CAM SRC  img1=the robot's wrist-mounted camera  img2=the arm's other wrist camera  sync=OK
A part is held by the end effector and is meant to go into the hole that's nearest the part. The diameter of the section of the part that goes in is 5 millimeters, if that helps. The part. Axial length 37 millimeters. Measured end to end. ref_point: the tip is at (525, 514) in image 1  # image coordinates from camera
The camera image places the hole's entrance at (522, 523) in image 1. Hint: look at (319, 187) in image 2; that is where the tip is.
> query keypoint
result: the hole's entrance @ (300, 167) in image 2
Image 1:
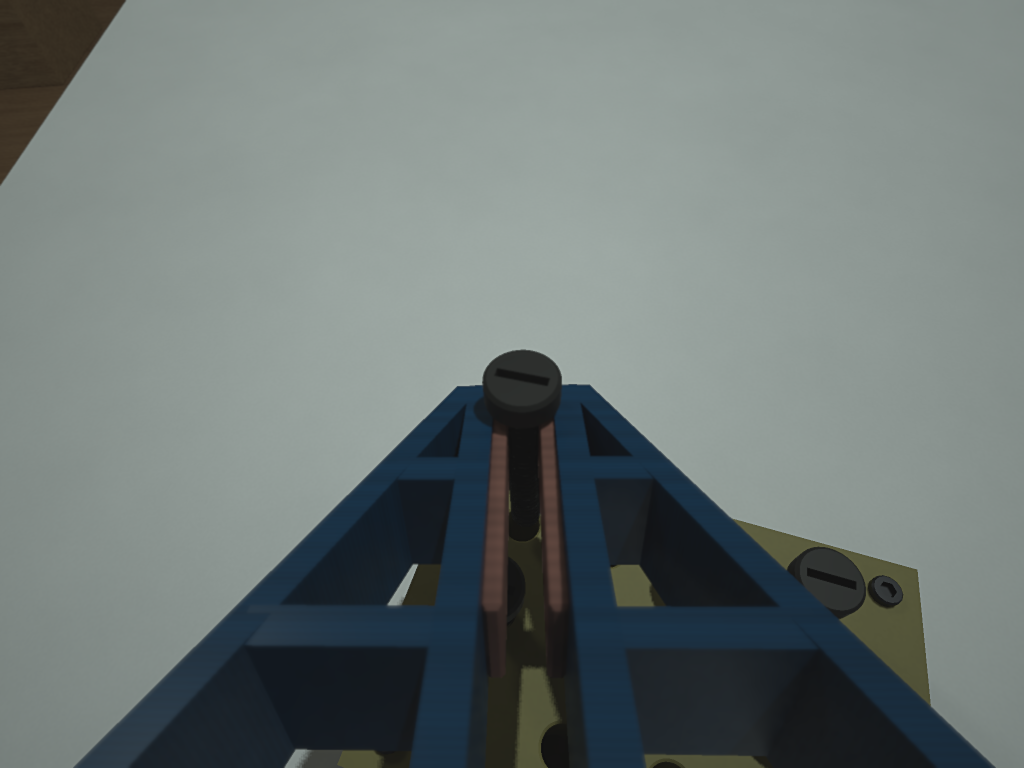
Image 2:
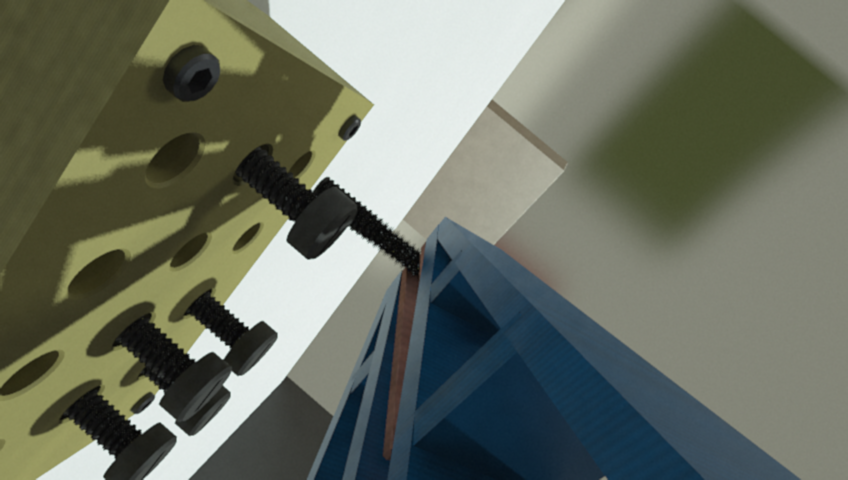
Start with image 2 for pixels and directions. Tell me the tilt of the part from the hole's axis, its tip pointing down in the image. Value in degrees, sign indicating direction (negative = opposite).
+2.6
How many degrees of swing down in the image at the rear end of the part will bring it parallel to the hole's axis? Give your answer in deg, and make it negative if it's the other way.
+2.6
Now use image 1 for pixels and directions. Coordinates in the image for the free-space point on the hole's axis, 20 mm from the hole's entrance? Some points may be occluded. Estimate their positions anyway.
(522, 472)
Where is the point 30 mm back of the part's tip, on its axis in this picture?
(522, 412)
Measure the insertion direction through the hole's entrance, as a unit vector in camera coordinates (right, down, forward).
[0.02, 0.58, 0.82]
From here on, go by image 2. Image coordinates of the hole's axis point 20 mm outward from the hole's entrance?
(395, 247)
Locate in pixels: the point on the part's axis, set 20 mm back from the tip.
(417, 263)
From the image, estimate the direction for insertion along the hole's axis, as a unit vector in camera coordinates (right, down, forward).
[-0.76, -0.65, 0.03]
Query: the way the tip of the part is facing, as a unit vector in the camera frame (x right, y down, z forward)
[-0.79, -0.61, 0.00]
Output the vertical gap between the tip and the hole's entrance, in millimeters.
4 mm
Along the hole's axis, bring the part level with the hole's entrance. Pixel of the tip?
(298, 170)
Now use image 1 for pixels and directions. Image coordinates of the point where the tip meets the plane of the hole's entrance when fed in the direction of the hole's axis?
(525, 523)
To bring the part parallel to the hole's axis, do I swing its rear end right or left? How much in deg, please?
Right, 1.4°
